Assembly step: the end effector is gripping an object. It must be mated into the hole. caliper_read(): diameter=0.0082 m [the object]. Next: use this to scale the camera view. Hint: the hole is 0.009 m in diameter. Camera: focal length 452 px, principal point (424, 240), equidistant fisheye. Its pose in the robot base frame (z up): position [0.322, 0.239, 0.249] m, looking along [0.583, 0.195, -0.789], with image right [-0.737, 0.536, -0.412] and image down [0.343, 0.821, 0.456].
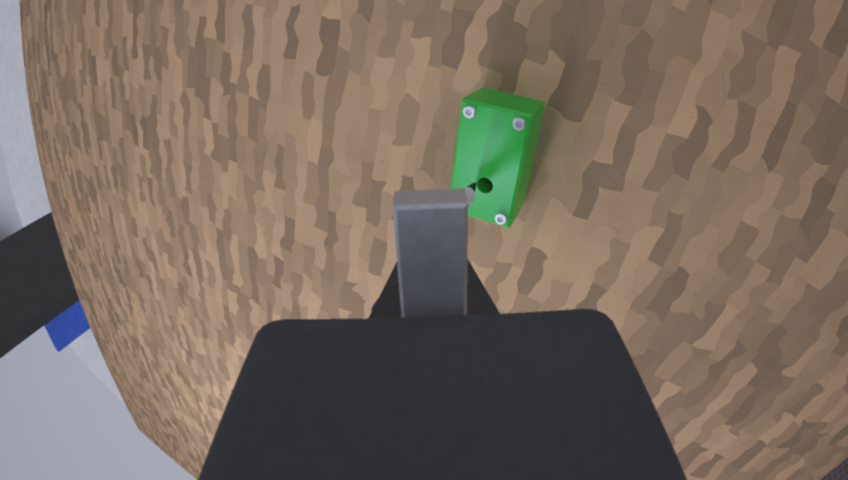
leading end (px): (476, 181)
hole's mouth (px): (484, 185)
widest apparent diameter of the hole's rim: 17 px
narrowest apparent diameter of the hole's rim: 15 px
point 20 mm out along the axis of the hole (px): (472, 199)
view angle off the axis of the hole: 28 degrees
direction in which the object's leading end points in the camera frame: [0.36, -0.48, 0.80]
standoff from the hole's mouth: 0.2 mm
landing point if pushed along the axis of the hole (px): (476, 181)
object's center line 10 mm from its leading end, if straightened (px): (470, 188)
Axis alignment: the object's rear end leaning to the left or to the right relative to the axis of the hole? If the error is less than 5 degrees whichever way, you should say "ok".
ok
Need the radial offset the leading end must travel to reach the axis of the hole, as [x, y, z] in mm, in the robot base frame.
[-2.9, 4.0, 0.0]
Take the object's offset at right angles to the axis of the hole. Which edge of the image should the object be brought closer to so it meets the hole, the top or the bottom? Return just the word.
bottom
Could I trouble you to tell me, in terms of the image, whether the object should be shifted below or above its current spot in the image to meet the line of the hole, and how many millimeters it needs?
Below, 1.6 mm
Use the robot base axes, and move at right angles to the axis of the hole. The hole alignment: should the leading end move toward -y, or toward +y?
+y
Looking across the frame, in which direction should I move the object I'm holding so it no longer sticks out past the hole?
To the right.
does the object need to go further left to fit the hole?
no
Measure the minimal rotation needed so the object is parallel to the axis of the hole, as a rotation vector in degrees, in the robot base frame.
[3, 2, 0]
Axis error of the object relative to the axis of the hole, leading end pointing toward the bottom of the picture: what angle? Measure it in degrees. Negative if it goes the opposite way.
-1
